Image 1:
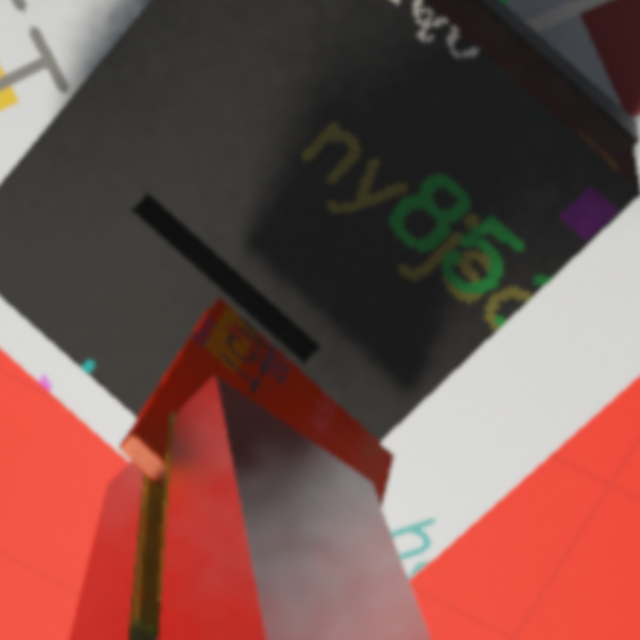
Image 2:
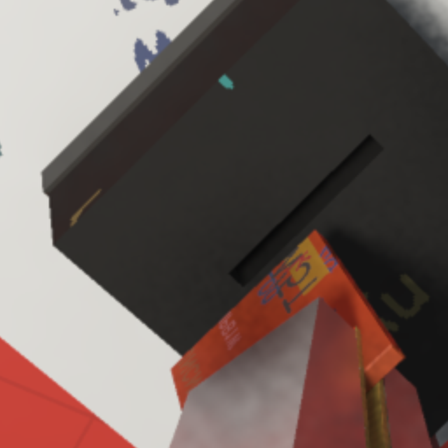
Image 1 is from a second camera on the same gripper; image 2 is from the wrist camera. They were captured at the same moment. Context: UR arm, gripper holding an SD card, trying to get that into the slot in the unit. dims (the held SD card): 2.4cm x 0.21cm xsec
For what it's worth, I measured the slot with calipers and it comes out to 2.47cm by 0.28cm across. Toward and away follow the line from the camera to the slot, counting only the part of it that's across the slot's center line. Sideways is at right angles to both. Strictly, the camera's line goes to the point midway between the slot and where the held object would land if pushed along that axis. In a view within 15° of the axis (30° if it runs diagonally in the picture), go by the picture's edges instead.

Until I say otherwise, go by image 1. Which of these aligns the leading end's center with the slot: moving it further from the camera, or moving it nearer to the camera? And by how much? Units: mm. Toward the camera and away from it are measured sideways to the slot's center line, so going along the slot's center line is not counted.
2.9 mm nearer

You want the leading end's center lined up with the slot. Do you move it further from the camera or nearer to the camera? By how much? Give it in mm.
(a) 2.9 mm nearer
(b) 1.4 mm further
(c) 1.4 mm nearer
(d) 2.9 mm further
a

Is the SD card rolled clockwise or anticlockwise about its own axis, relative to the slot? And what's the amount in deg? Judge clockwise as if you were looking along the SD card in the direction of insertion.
1° clockwise

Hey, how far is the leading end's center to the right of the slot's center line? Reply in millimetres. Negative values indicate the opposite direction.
+11.9

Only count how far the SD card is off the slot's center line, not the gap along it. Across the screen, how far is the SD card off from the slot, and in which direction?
11.9 mm to the right

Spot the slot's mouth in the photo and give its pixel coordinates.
[226, 278]

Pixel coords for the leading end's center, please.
[301, 381]

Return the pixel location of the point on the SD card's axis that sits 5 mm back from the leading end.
[292, 402]

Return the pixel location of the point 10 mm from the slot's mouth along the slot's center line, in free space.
[204, 312]

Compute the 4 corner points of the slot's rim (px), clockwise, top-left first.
[147, 192], [321, 347], [304, 364], [131, 210]

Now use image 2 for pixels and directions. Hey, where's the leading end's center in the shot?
[248, 304]

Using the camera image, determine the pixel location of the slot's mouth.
[306, 211]

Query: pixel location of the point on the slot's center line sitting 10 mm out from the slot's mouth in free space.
[325, 239]

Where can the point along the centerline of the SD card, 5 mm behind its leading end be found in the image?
[255, 321]

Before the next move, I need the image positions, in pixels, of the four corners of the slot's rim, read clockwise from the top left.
[227, 273], [369, 133], [384, 148], [243, 287]

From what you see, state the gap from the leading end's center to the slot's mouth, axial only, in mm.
7.5

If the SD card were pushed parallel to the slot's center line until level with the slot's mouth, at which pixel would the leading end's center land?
[237, 280]

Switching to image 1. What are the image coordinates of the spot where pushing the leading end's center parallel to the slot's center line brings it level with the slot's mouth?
[313, 353]
